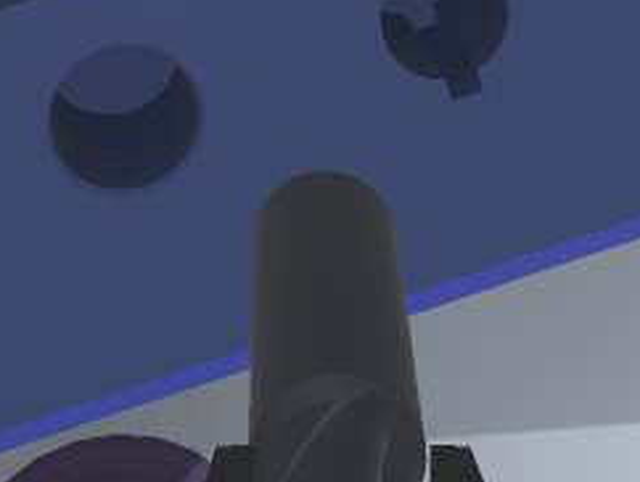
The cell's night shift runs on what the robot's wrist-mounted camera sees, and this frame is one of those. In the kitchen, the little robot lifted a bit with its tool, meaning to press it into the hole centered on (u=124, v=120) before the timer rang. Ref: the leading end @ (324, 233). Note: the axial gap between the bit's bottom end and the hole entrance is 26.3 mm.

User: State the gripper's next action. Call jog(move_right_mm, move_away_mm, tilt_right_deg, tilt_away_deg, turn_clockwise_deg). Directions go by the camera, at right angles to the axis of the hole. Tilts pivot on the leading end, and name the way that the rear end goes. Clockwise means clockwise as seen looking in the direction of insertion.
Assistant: jog(-14.9, -5.7, 7, 2, 0)
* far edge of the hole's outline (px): (144, 188)
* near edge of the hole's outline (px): (104, 51)
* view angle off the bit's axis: 23 degrees
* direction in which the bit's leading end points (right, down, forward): [0.00, -0.15, 0.99]
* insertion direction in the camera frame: [-0.13, -0.14, 0.98]
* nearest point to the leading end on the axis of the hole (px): (143, 225)
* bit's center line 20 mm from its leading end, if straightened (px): (362, 334)
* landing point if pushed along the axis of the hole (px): (283, 129)
